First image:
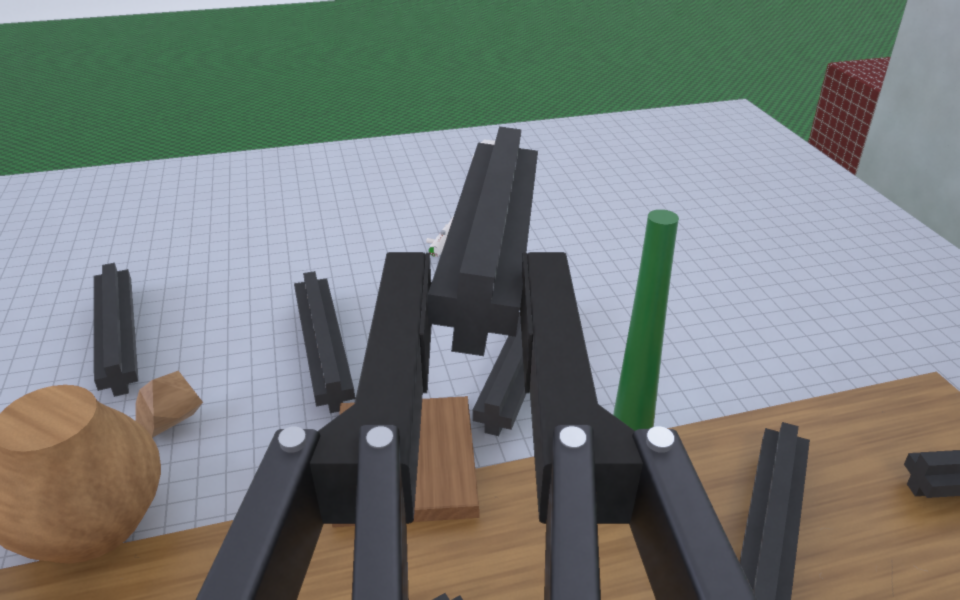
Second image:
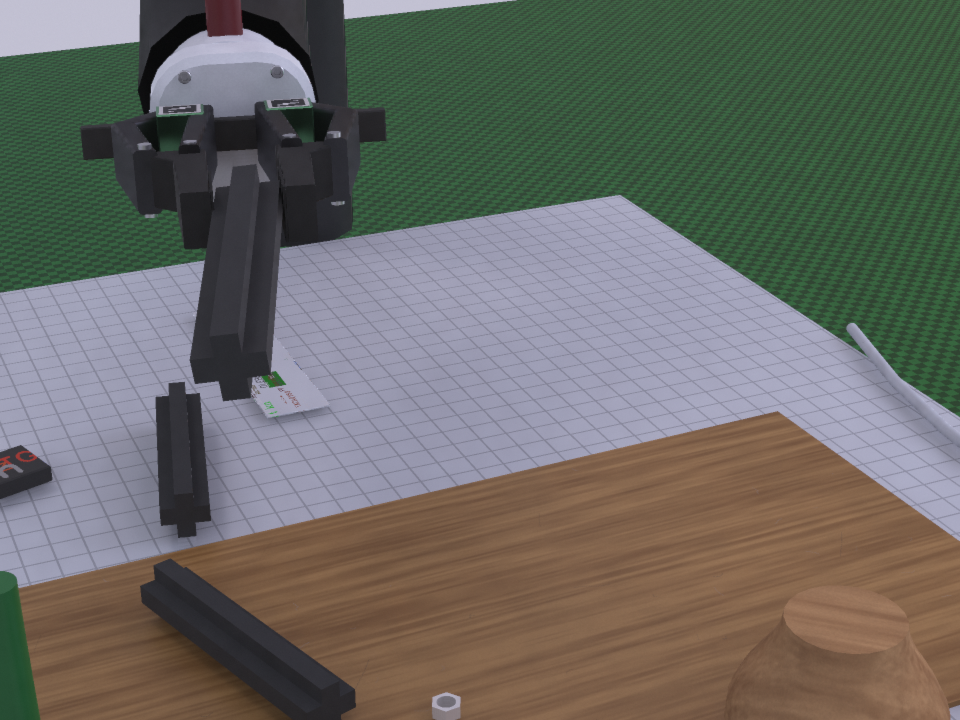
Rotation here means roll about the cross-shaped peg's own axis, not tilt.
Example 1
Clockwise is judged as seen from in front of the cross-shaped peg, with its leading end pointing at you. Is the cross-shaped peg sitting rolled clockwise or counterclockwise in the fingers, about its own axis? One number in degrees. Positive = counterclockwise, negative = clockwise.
6.0
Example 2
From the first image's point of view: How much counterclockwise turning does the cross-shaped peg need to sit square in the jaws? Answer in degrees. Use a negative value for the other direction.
6.0
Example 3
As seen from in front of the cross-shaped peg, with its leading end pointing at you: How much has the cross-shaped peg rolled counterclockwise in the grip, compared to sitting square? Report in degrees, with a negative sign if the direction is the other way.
6.0
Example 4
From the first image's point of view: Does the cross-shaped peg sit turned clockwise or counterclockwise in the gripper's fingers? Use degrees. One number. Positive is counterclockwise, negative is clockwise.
-6.0
